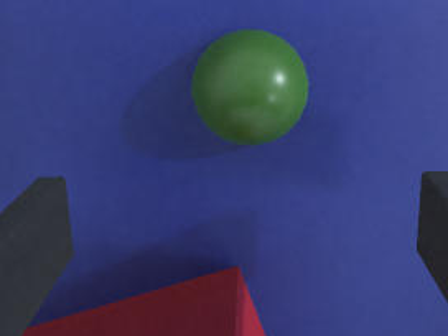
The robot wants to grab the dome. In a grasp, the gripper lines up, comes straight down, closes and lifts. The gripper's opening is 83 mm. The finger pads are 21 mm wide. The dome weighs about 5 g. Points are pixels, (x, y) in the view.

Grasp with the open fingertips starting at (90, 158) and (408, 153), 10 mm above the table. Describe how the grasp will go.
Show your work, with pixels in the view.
Way in: clear.
The fingers overlap it by 5 mm from their tips.
They meet a corner or a slope.
That's too steep for friction to hold.
Answer: It slips out of the fingers as they lift.
